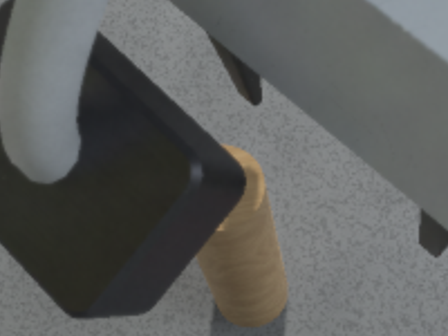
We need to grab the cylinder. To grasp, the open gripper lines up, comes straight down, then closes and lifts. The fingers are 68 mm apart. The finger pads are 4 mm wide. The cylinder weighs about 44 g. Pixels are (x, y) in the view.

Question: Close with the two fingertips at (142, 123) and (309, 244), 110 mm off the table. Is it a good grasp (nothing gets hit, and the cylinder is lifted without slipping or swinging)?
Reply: No
